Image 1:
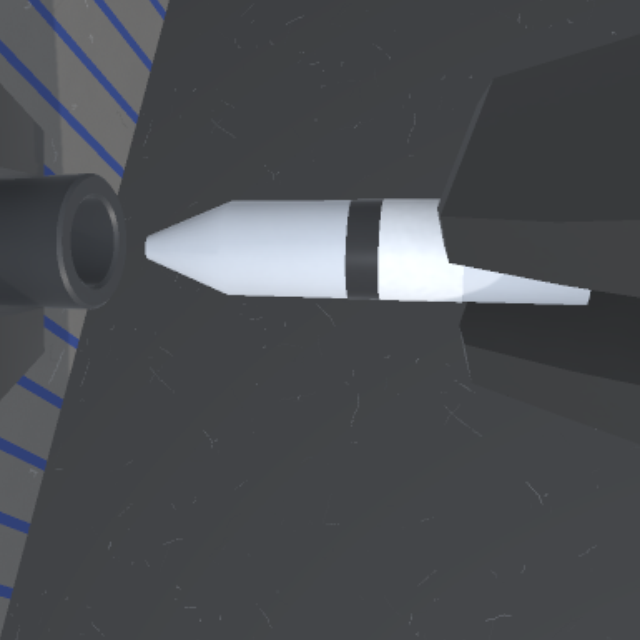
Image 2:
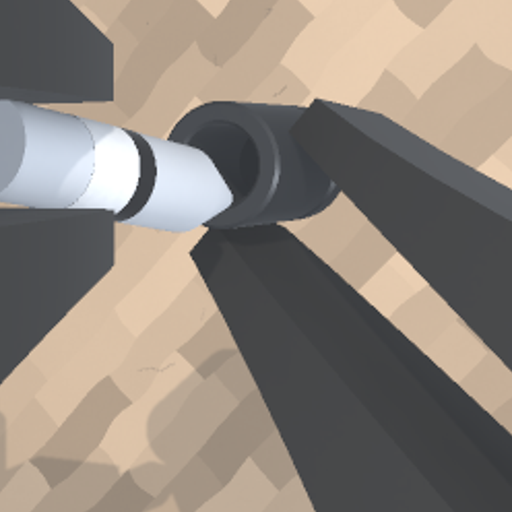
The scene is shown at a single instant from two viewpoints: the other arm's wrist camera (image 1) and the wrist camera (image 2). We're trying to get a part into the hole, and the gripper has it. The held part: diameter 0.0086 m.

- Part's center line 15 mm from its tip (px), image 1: (312, 249)
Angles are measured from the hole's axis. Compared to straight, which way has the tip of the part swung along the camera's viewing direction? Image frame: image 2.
Toward the camera
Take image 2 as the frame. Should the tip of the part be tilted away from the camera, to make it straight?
Yes
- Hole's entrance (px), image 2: (218, 165)
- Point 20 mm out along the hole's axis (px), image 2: (132, 167)
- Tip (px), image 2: (223, 198)
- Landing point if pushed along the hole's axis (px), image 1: (66, 248)
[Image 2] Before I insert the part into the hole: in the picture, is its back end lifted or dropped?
Lifted
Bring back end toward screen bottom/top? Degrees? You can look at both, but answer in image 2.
Toward screen bottom, 9°
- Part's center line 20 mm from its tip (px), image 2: (106, 173)
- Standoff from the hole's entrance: 9 mm
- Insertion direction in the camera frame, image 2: [0.54, -0.08, 0.84]
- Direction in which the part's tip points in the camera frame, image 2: [0.65, 0.08, 0.76]
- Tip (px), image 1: (148, 247)
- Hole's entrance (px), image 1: (95, 241)
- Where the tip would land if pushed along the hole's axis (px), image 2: (258, 195)
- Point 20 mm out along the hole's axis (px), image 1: (282, 239)
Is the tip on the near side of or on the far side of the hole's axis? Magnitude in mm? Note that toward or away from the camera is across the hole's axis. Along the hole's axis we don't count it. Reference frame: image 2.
5 mm to the near side
